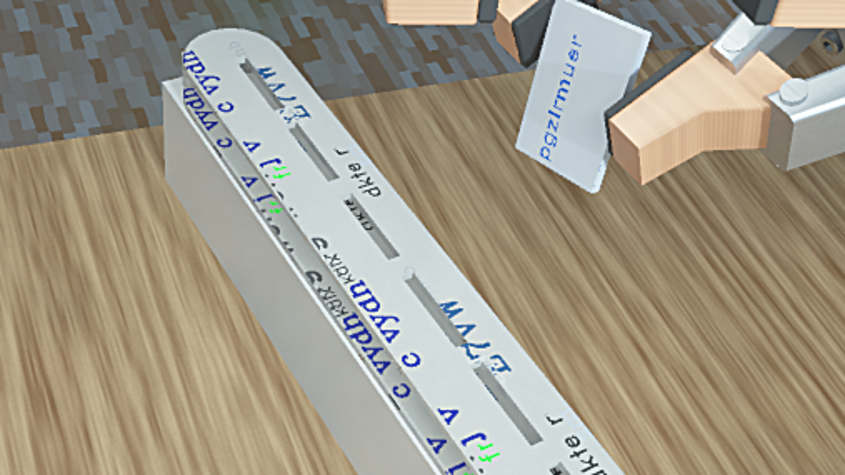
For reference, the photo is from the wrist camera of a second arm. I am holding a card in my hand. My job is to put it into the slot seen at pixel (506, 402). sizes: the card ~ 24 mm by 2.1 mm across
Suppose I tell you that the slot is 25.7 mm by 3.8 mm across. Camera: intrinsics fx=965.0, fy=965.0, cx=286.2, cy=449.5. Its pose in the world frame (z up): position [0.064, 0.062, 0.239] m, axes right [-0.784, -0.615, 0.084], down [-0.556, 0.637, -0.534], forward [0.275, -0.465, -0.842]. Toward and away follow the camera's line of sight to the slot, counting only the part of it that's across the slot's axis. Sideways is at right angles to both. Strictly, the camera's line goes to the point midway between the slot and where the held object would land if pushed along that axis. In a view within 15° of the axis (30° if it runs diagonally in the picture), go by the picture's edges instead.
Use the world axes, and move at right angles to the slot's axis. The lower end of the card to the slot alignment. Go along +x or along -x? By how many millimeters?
16.9 mm -x

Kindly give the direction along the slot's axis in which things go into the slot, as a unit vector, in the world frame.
[0.00, 0.00, -1.00]

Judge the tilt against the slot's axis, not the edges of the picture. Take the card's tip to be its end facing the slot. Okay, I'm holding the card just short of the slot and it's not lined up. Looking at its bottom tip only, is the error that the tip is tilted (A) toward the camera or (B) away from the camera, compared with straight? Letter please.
A

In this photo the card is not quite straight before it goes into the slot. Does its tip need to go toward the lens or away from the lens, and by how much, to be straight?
Away from the lens, 17°

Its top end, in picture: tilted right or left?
left

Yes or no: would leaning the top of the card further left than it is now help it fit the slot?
no

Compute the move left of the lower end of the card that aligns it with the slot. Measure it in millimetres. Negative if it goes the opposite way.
-11.0

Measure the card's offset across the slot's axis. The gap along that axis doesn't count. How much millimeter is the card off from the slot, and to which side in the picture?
11.0 mm to the left

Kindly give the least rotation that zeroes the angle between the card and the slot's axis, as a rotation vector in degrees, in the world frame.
[-15, -10, 0]

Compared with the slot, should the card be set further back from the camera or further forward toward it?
Further forward

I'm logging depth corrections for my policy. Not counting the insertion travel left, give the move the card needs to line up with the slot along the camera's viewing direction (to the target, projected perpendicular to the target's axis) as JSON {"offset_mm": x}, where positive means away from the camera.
{"offset_mm": -27.3}

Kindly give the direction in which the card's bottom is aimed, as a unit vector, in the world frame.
[-0.17, 0.26, -0.95]

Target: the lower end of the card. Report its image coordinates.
(555, 169)

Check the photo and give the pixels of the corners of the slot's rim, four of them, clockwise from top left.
(469, 366), (482, 360), (544, 440), (531, 446)

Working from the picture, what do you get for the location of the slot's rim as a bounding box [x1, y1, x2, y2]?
[469, 360, 544, 446]

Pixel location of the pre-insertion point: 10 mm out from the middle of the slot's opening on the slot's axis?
(517, 377)

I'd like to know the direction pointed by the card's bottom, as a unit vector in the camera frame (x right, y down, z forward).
[-0.11, 0.77, 0.63]

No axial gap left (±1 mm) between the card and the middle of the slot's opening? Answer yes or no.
no

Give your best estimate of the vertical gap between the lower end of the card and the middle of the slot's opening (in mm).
45.7

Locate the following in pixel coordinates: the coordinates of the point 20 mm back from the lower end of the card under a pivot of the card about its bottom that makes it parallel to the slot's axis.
(587, 91)

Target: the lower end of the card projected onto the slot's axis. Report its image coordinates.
(569, 270)

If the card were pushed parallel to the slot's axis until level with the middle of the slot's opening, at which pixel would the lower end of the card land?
(498, 308)

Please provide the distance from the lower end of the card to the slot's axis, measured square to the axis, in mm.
29.4
